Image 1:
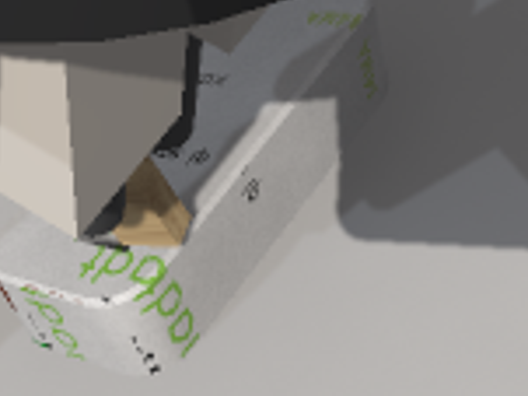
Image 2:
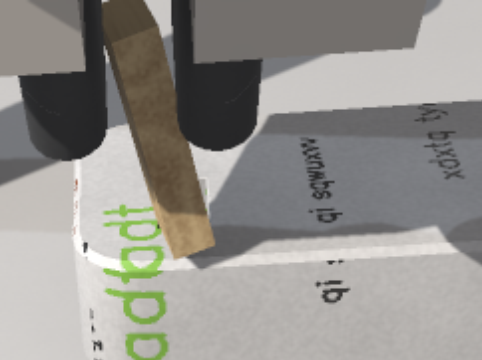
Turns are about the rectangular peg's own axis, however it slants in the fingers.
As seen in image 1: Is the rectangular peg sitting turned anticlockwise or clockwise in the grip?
anticlockwise
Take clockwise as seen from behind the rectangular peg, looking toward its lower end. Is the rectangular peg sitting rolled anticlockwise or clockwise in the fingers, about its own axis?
anticlockwise
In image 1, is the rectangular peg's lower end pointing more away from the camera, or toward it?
away
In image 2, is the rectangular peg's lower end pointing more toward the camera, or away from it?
away
